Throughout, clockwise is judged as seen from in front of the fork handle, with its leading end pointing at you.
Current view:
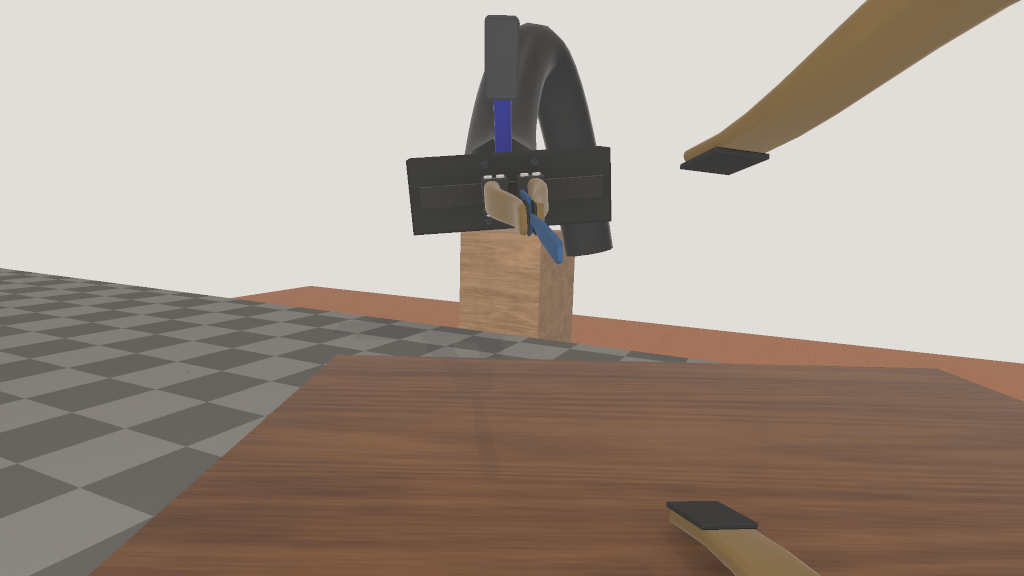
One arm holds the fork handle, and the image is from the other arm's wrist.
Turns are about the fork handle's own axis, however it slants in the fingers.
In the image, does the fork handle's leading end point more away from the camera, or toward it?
Toward
